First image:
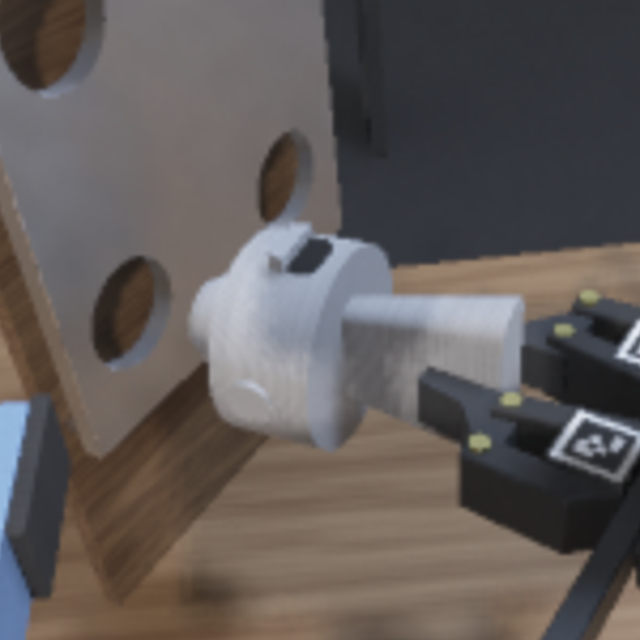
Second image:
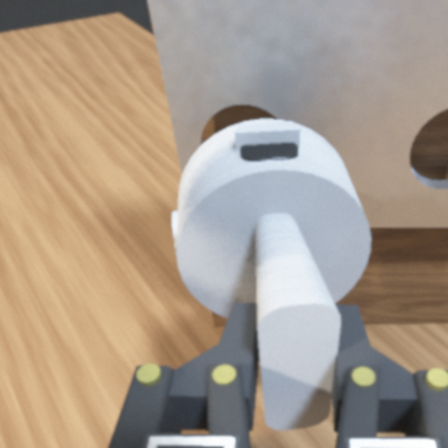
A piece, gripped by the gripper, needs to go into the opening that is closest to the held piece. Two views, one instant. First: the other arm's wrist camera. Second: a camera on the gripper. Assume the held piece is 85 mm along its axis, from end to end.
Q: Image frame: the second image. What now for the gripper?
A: Swing the piece's tail end 7° left, pivoting on its tip. Move the piece 6.1 mm left and 2.9 mm away from the camera. Then slide it straight in.
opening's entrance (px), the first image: (133, 313)
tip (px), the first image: (209, 316)
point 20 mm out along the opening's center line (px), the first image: (187, 332)
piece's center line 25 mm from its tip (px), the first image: (289, 334)
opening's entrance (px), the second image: (246, 150)
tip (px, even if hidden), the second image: (261, 177)
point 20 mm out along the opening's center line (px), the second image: (243, 178)
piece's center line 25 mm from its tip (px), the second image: (269, 220)
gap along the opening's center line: 23.2 mm
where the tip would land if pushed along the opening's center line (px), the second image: (262, 144)
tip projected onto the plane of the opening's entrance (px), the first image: (146, 295)
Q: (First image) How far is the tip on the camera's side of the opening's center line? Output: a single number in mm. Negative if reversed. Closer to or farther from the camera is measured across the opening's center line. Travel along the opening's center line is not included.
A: -2.8
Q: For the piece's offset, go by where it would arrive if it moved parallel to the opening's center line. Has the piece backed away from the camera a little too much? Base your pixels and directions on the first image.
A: Yes
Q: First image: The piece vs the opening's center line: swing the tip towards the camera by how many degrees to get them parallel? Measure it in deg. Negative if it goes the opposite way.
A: -5
